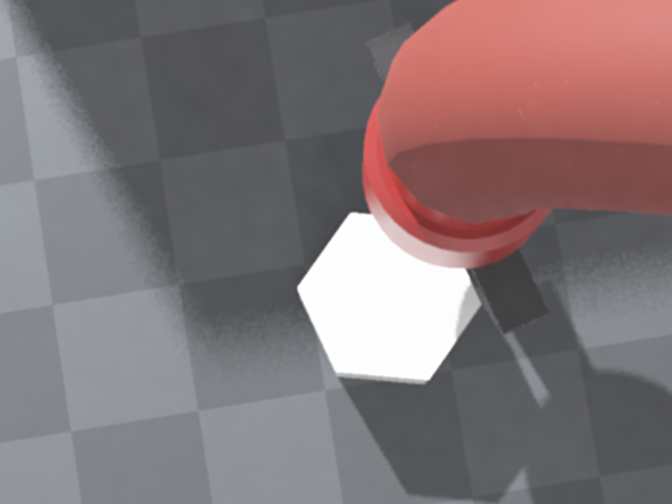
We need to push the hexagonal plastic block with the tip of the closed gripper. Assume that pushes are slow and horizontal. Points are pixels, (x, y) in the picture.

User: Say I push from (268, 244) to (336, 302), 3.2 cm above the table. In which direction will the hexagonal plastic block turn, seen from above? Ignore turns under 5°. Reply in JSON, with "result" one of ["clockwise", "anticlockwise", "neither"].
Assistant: {"result": "anticlockwise"}
